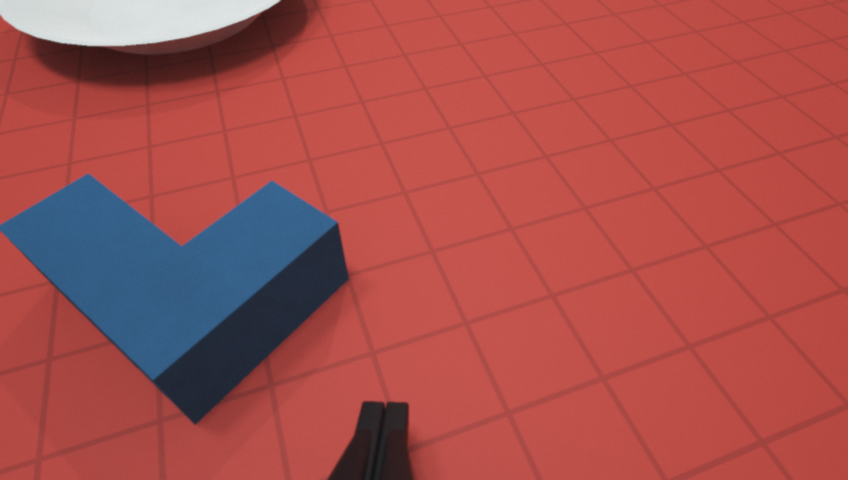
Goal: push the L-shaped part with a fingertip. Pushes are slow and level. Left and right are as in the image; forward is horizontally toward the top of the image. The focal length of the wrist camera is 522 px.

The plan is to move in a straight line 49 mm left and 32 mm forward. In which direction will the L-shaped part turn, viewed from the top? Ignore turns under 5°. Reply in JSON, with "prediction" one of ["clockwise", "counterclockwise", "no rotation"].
{"prediction": "no rotation"}

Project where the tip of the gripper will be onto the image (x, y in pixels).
(214, 302)

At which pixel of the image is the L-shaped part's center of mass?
(180, 282)
